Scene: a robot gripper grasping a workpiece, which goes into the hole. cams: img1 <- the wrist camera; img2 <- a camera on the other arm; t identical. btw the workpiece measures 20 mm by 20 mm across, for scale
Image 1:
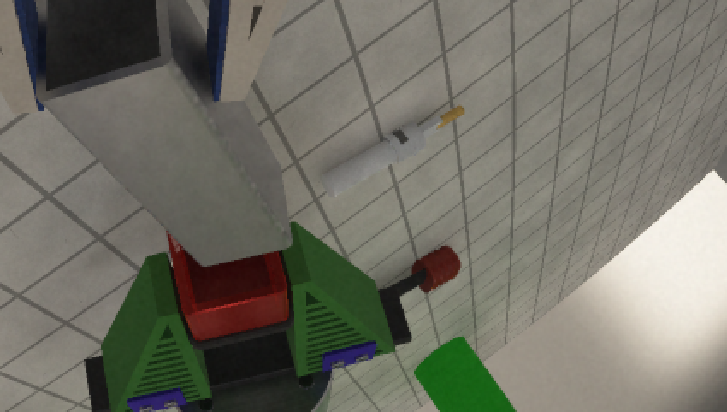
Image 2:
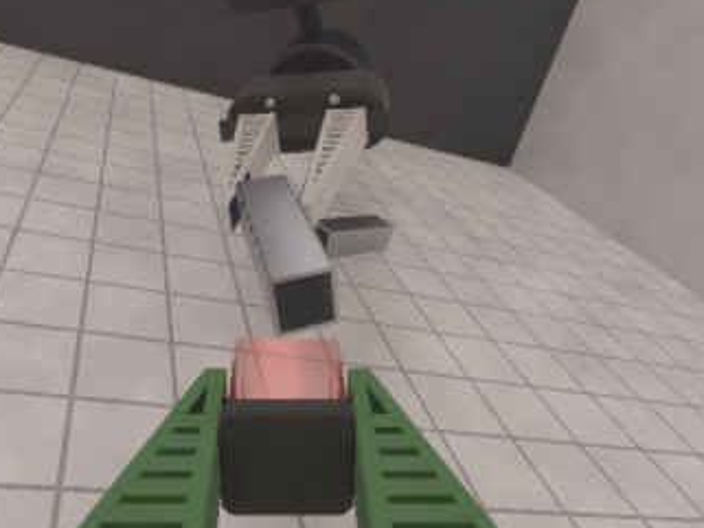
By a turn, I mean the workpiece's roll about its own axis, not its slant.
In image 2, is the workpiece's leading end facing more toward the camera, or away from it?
Toward
